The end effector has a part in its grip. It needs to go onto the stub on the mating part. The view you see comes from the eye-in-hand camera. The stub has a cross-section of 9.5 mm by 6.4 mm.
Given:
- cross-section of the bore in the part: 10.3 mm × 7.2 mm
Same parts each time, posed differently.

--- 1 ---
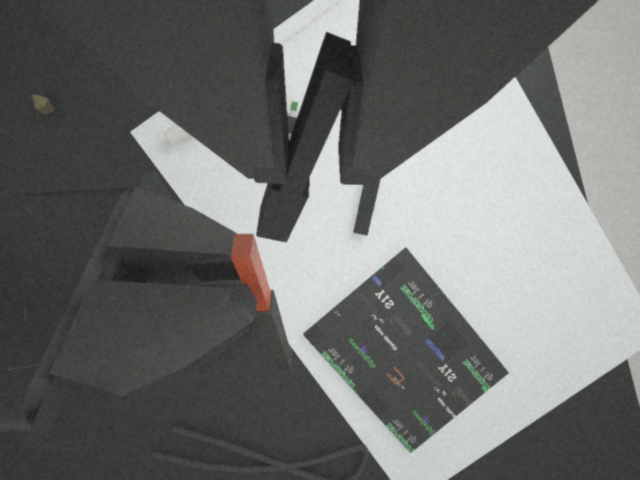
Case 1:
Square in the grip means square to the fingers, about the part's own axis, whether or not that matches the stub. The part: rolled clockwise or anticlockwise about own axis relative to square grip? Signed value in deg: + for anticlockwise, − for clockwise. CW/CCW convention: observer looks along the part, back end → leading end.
-1
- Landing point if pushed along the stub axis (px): (274, 227)
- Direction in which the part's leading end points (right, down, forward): [-0.33, 0.52, 0.79]

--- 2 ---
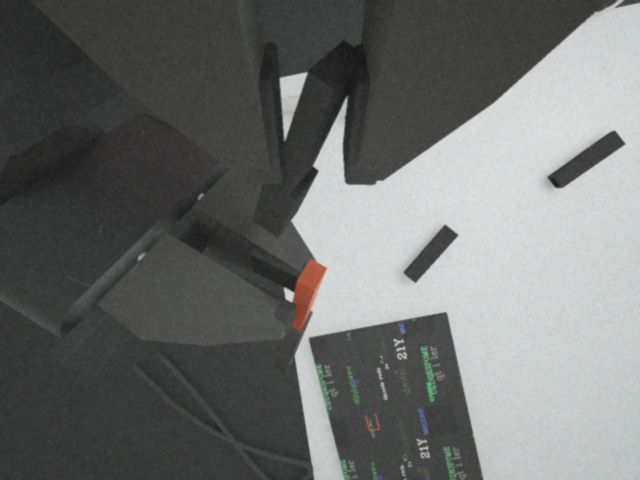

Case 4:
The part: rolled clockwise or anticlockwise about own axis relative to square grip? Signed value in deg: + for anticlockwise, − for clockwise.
-30
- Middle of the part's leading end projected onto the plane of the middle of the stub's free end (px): (275, 218)
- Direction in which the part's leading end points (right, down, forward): [-0.32, 0.43, 0.84]

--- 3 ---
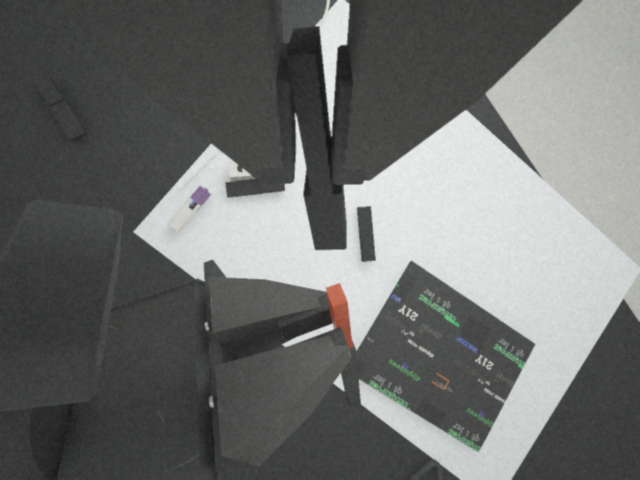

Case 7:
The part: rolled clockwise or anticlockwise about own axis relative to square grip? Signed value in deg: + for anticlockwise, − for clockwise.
-3
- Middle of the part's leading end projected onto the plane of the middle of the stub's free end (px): (338, 283)
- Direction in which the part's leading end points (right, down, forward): [0.12, 0.64, 0.76]

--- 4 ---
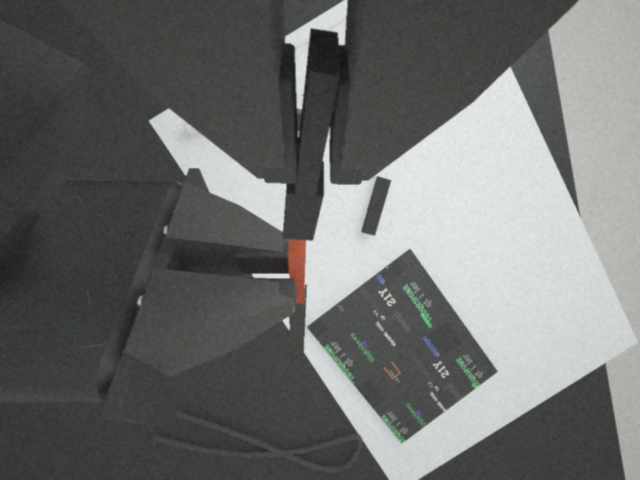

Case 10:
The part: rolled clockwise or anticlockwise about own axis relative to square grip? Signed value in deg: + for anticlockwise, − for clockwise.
0
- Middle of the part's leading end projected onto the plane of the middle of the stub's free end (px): (298, 239)
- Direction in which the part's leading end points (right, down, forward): [-0.14, 0.51, 0.85]

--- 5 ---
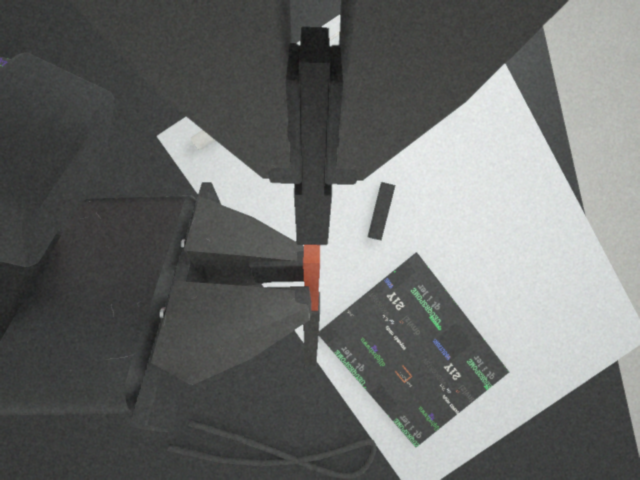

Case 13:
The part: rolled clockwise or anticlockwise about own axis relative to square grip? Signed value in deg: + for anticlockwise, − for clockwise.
0
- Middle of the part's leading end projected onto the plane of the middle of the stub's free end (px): (312, 252)
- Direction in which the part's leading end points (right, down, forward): [-0.03, 0.58, 0.81]

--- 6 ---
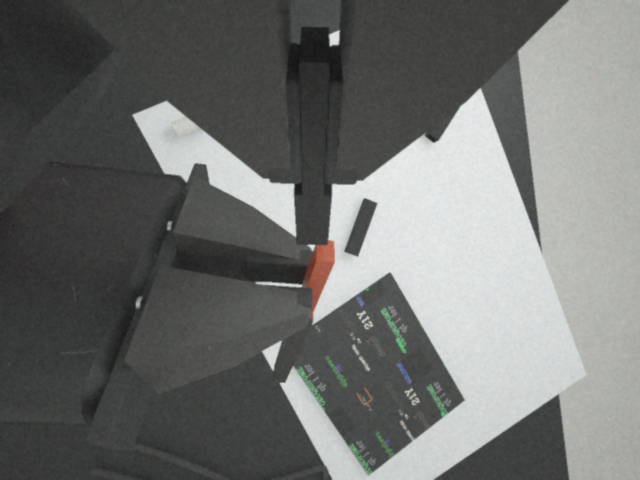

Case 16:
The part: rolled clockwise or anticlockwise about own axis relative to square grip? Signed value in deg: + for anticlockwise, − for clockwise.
0
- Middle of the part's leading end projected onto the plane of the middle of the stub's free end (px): (310, 235)
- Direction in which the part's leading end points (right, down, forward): [-0.03, 0.58, 0.81]

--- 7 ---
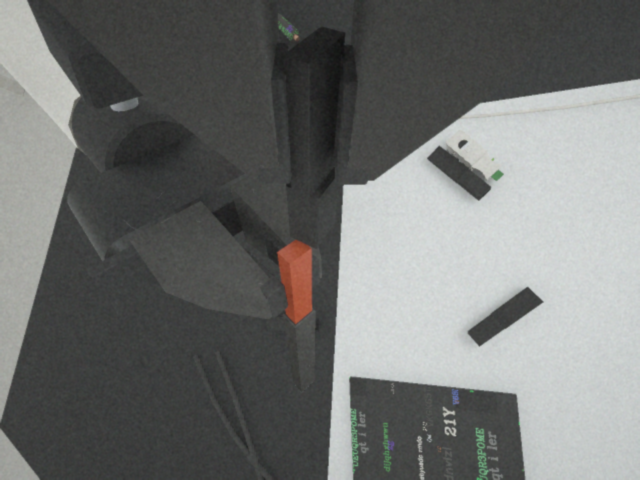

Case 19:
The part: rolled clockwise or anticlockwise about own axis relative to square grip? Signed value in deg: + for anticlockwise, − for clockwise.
-29
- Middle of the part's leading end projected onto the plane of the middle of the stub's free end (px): (312, 232)
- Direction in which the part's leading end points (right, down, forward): [-0.03, 0.58, 0.81]

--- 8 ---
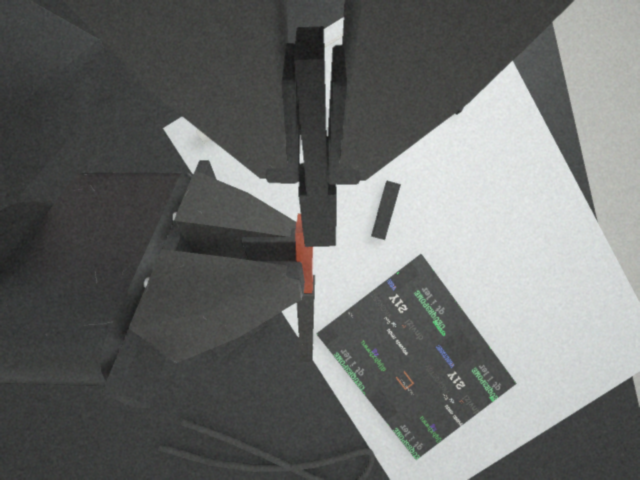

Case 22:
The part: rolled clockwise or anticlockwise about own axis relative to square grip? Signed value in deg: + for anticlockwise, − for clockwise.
0
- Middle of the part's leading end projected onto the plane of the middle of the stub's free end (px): (320, 237)
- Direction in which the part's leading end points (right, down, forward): [0.04, 0.60, 0.80]
